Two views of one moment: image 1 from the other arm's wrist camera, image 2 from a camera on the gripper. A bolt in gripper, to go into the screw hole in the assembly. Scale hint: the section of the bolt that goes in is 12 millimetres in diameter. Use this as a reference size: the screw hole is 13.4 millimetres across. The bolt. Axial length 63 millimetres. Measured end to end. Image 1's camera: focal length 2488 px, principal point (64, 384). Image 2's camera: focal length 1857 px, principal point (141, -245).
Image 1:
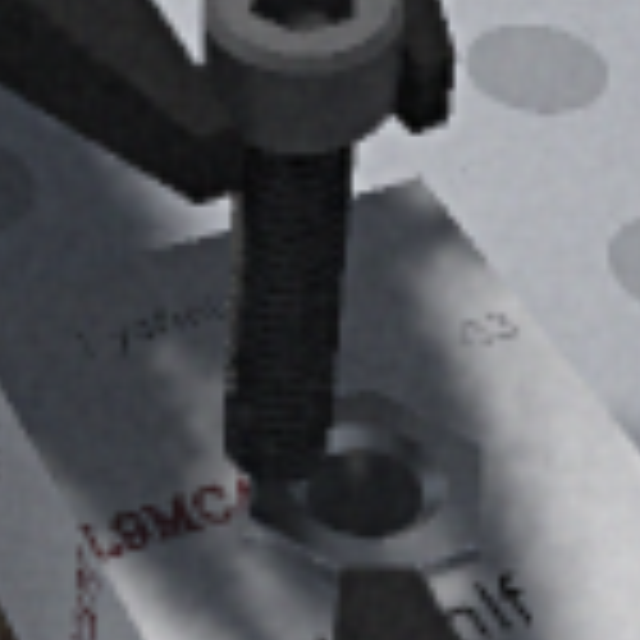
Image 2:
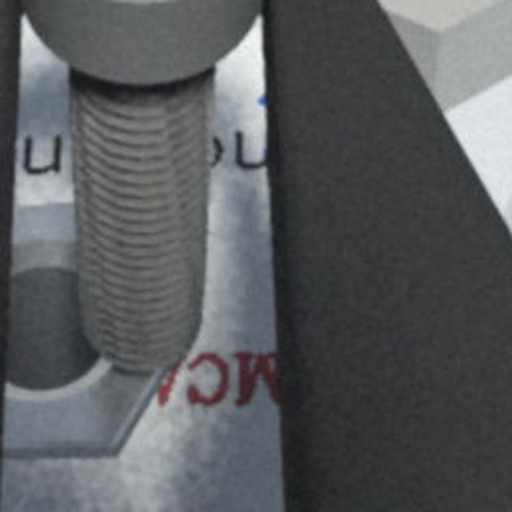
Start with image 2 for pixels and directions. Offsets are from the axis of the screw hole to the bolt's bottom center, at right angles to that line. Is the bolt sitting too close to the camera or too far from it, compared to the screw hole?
Too close

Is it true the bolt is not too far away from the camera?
Yes

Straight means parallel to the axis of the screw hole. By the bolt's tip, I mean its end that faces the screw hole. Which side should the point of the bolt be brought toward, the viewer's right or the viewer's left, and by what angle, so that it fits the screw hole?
The viewer's right, 4°

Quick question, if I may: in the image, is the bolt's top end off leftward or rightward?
It is off 4° rightward.

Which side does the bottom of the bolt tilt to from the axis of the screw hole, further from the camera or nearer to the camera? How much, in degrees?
0°

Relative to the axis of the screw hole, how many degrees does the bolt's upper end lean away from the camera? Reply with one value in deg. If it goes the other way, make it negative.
0
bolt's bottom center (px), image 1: (276, 446)
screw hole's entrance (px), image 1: (366, 480)
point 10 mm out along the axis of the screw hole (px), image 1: (377, 419)
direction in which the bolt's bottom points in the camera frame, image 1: [0.02, 0.67, 0.74]
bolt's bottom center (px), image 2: (141, 315)
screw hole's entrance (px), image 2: (42, 317)
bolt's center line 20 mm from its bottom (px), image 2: (141, 204)
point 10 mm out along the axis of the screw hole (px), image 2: (32, 267)
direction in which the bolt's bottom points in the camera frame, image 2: [0.00, 0.70, 0.71]
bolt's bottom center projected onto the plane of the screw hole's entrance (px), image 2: (145, 347)
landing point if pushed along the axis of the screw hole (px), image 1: (270, 485)
